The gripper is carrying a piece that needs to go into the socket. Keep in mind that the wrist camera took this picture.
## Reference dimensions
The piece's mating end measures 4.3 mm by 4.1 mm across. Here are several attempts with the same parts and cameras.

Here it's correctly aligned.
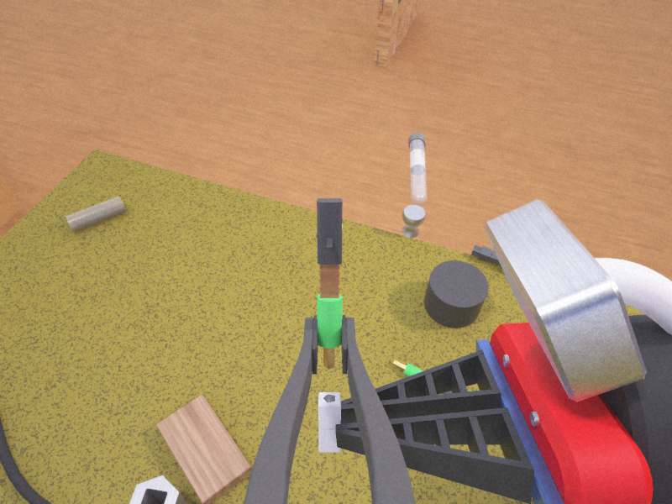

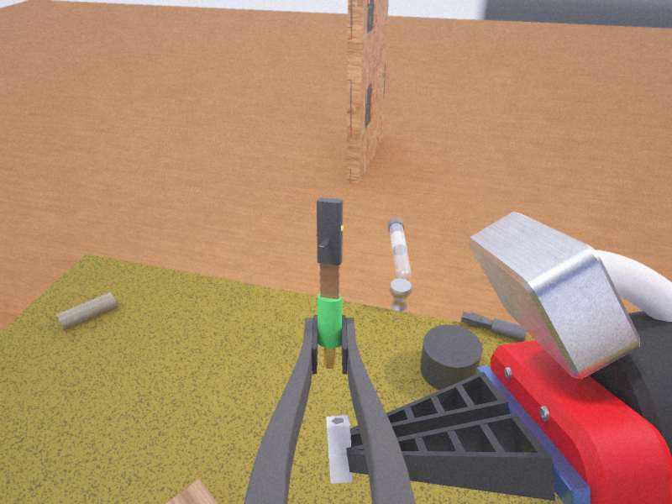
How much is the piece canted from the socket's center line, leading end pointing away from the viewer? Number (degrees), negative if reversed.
13.4

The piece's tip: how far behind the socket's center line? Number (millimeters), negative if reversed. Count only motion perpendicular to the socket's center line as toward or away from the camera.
0.7

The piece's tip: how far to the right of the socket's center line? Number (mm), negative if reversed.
-1.8
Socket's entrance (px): (337, 420)
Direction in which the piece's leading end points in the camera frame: [0.00, 0.91, 0.40]

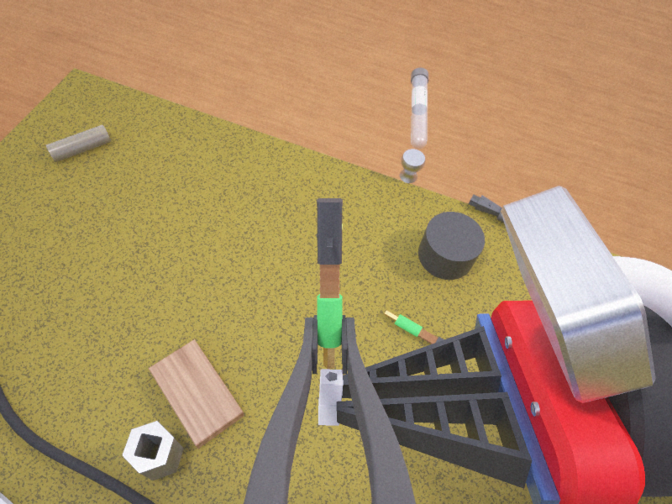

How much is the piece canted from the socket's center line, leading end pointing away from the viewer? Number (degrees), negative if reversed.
-9.0

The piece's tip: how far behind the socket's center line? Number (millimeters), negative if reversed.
-1.9

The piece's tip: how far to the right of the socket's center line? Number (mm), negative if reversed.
-1.1
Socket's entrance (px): (331, 376)
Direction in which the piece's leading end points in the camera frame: [0.00, 0.91, 0.40]

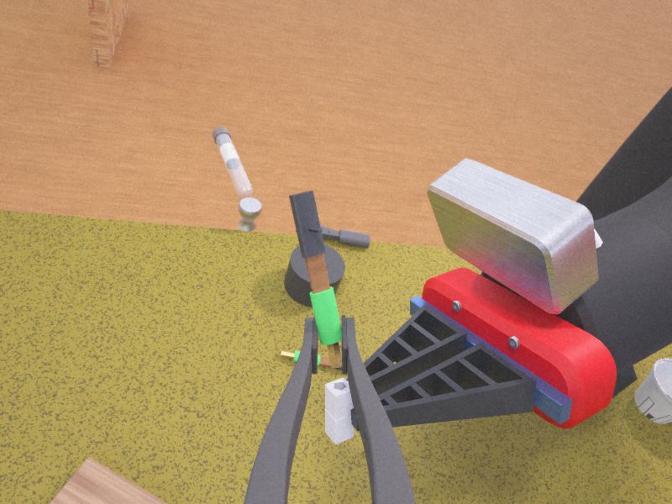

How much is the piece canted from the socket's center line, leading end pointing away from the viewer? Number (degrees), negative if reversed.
-10.9

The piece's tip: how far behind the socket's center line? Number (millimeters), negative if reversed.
-0.1

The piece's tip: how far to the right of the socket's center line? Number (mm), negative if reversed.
-1.1
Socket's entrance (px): (339, 386)
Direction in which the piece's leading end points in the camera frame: [0.19, 0.96, 0.21]

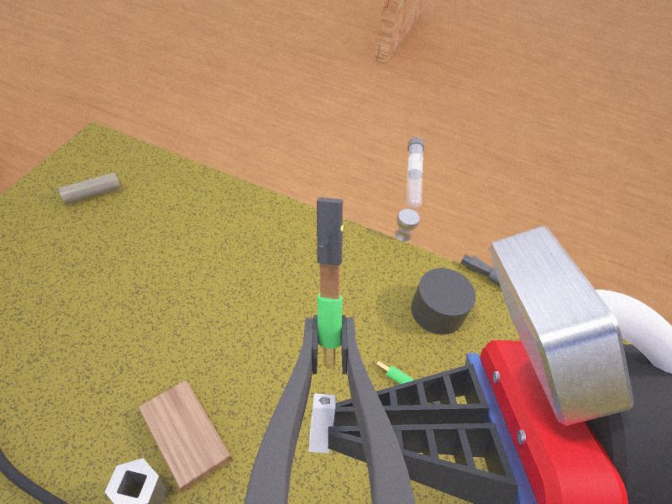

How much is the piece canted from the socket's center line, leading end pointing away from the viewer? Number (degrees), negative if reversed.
-0.8

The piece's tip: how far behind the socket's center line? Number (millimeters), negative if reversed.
-3.1

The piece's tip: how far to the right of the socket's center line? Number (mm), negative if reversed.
0.3
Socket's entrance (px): (324, 400)
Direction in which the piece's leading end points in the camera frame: [0.00, 0.91, 0.40]

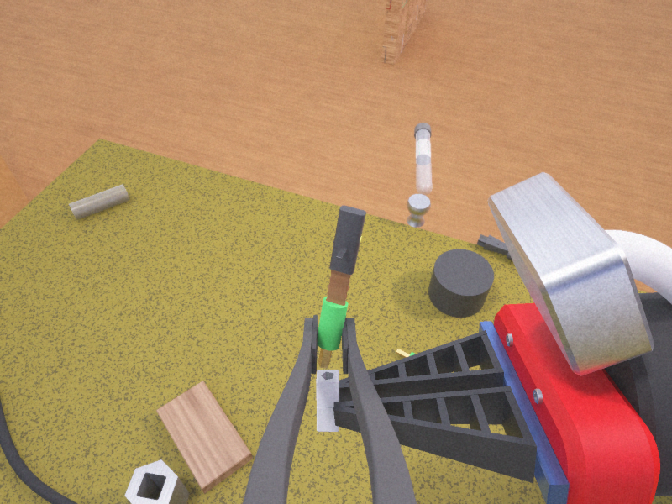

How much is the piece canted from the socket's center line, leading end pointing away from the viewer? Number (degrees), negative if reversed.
6.2

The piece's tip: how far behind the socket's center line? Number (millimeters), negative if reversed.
1.3

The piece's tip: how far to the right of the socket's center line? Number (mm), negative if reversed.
-1.5
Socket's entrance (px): (327, 375)
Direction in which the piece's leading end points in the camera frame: [-0.15, 0.86, 0.49]

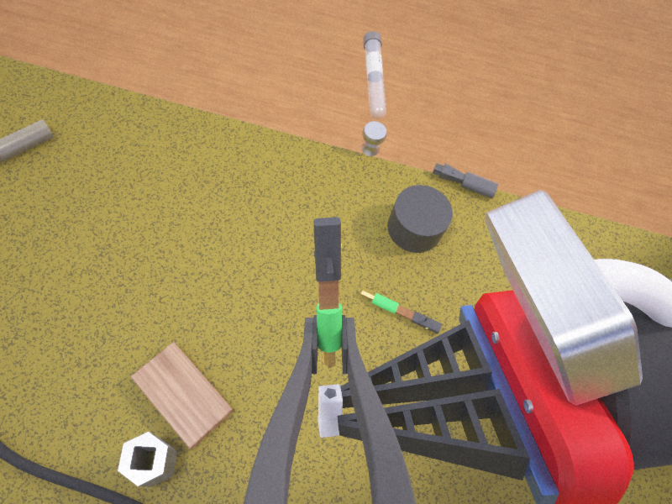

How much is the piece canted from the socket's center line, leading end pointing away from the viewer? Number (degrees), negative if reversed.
-1.1

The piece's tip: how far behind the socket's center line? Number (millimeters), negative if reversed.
3.9

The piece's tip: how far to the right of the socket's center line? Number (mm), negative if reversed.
-0.6
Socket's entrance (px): (330, 393)
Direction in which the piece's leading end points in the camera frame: [0.02, 0.80, 0.60]

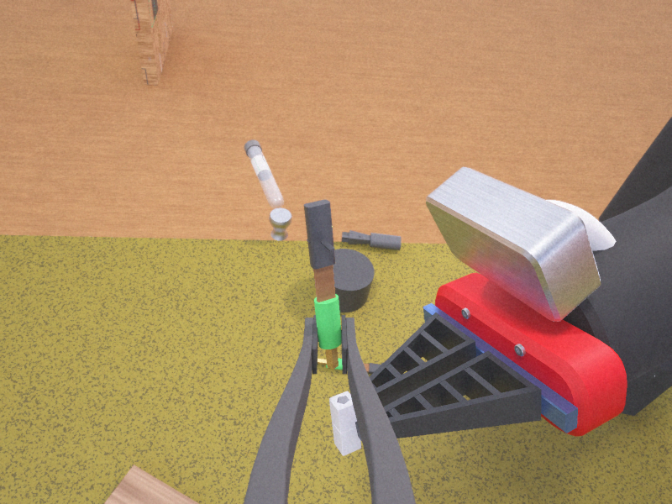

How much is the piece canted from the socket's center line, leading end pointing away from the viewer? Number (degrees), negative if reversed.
2.0

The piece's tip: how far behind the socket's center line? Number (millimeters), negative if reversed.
-0.1

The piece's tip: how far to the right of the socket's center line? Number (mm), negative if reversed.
-2.4
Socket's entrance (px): (342, 399)
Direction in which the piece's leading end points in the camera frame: [0.08, 0.90, 0.44]
